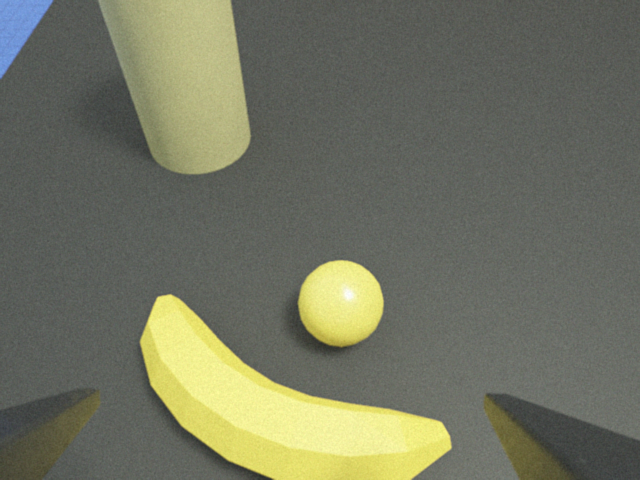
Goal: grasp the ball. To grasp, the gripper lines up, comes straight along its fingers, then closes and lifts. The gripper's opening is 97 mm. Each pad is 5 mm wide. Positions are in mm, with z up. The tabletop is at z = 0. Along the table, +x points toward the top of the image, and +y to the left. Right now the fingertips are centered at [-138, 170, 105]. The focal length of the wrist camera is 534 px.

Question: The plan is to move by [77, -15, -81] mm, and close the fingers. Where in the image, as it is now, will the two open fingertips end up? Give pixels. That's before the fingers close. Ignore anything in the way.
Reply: [232, 304] and [443, 306]

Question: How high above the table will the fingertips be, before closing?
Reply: 23 mm

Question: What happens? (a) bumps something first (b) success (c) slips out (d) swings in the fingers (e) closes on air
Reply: b

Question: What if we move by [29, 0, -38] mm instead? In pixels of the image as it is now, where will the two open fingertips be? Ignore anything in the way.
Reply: [158, 357] and [442, 360]

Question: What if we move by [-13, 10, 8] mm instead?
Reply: [29, 438] and [457, 444]

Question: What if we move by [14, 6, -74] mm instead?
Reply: [159, 436] and [416, 440]
